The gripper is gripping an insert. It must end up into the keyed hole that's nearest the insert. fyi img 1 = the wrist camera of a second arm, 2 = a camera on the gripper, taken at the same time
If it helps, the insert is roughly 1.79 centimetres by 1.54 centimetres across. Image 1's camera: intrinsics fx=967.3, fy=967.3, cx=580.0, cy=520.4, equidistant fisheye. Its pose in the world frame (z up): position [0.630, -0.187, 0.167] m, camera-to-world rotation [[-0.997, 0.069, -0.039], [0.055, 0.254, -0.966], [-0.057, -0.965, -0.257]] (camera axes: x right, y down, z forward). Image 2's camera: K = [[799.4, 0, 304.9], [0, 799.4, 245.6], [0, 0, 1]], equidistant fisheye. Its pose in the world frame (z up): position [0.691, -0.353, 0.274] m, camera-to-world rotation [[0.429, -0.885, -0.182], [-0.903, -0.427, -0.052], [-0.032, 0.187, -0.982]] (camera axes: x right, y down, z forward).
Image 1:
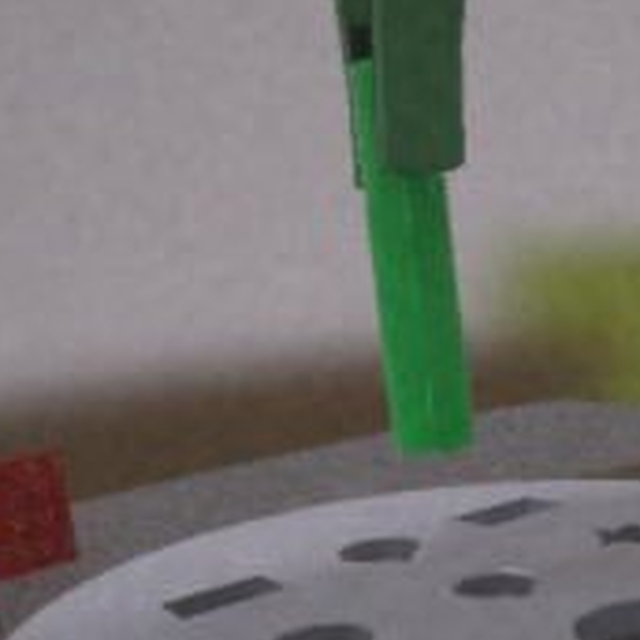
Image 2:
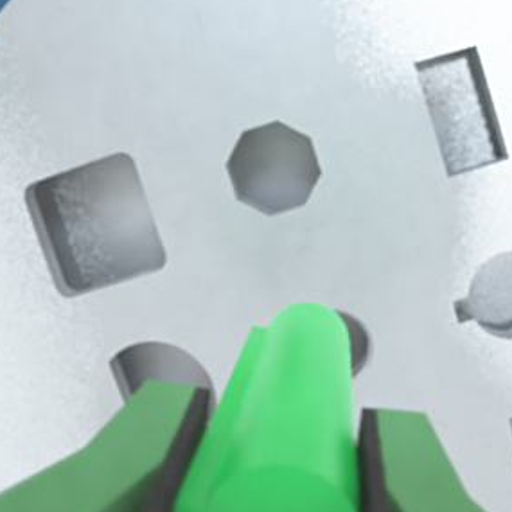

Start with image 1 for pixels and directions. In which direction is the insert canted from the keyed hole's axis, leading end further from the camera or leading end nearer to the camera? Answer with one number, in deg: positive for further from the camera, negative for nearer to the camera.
1.3
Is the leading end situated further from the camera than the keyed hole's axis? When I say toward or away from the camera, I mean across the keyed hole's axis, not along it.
No
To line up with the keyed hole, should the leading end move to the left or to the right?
Right
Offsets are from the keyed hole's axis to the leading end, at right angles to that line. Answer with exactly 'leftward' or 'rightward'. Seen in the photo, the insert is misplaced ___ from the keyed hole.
leftward
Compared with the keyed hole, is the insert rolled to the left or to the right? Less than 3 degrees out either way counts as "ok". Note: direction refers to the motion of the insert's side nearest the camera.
Left
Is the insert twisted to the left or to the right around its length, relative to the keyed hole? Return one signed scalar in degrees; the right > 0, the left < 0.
-24.0
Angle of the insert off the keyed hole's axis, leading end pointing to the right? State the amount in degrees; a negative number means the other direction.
2.6
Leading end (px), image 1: (436, 444)
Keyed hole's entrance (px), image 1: (494, 582)
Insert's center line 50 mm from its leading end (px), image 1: (403, 181)
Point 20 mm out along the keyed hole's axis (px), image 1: (486, 488)
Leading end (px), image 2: (306, 343)
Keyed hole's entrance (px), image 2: (331, 350)
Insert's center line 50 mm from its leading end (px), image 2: (292, 447)
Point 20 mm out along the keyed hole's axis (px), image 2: (331, 381)
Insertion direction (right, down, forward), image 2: [0.03, -0.19, 0.98]
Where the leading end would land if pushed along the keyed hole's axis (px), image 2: (310, 299)
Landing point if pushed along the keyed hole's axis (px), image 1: (451, 599)
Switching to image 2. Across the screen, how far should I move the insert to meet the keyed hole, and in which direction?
5.1 mm to the right
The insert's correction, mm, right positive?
5.1 mm
